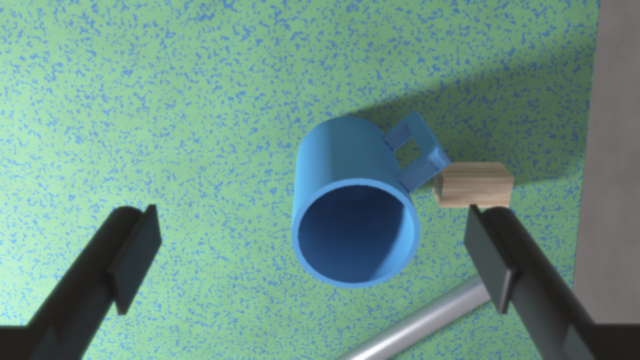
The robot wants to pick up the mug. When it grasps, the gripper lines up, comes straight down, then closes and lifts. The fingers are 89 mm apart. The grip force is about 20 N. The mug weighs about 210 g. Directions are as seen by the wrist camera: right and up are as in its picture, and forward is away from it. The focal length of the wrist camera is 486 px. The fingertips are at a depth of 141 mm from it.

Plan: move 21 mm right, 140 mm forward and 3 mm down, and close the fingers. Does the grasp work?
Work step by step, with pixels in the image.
Open fingertips: (276, 207) and (429, 207)
Their height above the table: 75 mm
Way in: clear.
The fingers overlap it by 24 mm from their tips.
Width at the pads: 69 mm
Once gripped, the pads press on it head-on.
Weight: about 210 g
Center of mass: (357, 183), 6 mm horizontally from the middle of where it's gripped
The pads can hold that.
Answer: Yes
